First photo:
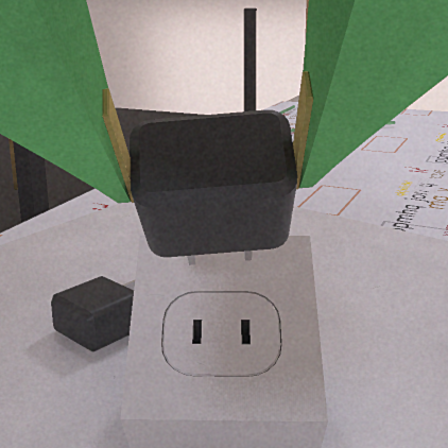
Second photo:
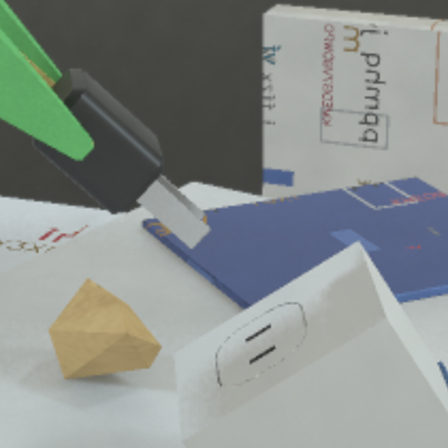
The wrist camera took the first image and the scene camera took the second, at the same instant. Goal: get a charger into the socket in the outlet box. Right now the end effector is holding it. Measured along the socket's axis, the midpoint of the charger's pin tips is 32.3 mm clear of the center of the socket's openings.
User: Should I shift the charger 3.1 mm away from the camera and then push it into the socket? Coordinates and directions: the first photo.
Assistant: No. That move goes the wrong way. Swing the charger's rear end 14° away from the camera, pivoting on its tip. Roll it 5° clockwise, as seen from its rear end. Shift the charger 3.1 mm towards the camera. Then slide it straight in.

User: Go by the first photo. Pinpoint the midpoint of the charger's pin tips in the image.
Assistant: (219, 250)

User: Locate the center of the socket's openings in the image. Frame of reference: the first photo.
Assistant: (221, 331)

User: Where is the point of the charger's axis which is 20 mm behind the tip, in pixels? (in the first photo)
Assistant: (216, 213)

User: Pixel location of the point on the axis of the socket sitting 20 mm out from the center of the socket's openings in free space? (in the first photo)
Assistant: (219, 290)

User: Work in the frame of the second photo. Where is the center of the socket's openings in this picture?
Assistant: (260, 343)

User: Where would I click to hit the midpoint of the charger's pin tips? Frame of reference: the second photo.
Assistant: (198, 231)

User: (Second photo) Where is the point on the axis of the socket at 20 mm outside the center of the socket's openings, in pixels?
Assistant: (215, 279)

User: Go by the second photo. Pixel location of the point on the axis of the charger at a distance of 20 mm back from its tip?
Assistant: (135, 174)

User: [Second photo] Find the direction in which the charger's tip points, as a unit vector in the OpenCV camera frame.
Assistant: [0.71, 0.61, 0.35]

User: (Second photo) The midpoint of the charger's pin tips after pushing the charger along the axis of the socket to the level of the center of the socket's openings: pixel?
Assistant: (271, 337)

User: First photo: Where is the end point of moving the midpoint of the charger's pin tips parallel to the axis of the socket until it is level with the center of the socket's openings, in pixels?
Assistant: (221, 321)
